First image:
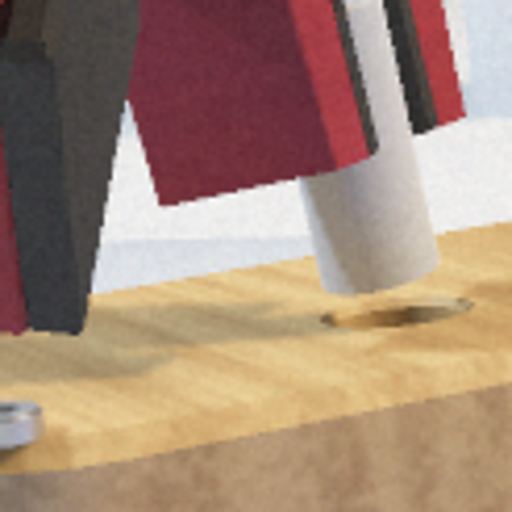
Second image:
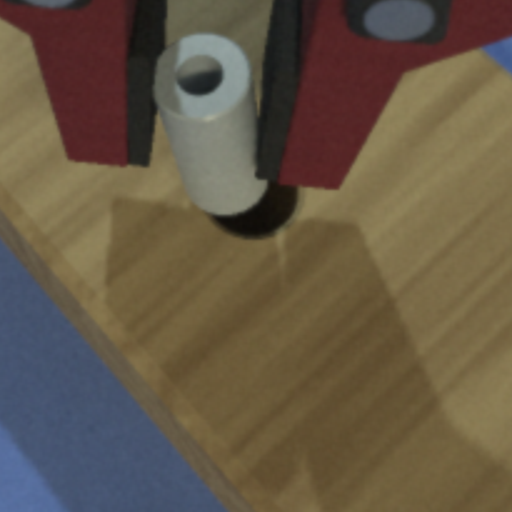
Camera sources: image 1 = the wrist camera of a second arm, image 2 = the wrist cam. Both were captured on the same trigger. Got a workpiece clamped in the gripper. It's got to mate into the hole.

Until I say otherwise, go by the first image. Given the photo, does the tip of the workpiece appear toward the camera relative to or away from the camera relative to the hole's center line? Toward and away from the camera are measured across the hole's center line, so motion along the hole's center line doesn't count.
Toward
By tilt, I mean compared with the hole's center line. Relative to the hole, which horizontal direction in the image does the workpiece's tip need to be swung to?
Left
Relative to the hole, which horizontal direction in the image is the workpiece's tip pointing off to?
Right
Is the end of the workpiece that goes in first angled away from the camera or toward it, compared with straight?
away
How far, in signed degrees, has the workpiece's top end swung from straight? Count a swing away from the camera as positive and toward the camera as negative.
-8°
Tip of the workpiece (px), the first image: [380, 272]
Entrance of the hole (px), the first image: [396, 312]
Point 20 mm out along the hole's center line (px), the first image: [369, 43]
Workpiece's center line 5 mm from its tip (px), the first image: [366, 208]
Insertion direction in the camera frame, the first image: [0.11, 0.99, 0.10]
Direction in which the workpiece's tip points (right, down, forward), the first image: [0.23, 0.95, 0.22]
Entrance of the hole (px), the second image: [251, 187]
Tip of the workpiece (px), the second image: [225, 175]
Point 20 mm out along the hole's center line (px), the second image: [268, 110]
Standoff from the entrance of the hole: 3.5 mm
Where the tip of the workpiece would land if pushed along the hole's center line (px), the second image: [223, 186]
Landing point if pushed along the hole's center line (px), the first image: [385, 320]
